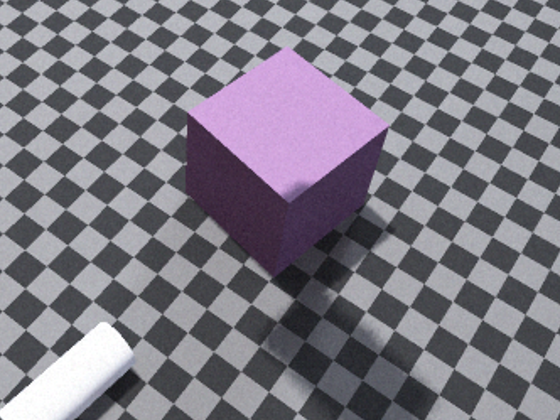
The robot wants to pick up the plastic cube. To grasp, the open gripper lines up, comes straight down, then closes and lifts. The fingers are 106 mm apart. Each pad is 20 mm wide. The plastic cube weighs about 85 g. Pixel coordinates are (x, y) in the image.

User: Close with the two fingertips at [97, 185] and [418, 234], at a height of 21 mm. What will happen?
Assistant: It slips out as the fingers close.
